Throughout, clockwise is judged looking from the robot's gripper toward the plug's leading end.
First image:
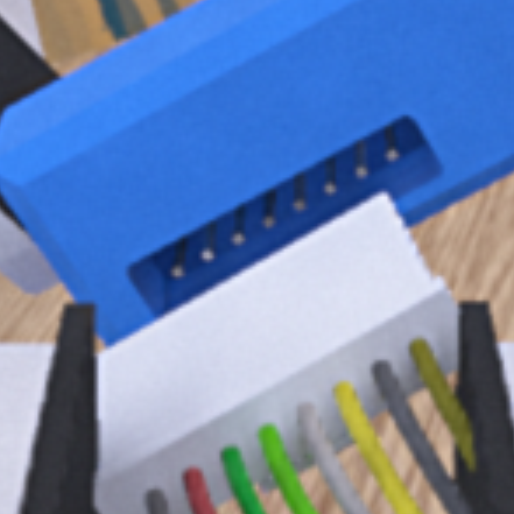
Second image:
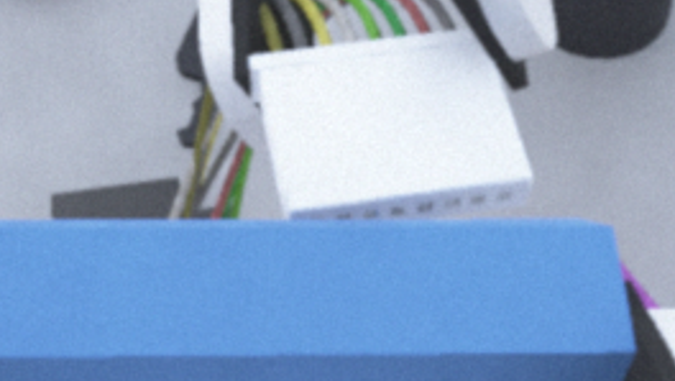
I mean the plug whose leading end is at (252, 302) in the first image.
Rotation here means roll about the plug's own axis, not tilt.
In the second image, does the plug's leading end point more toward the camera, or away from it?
Toward
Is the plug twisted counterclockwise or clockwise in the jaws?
Counterclockwise
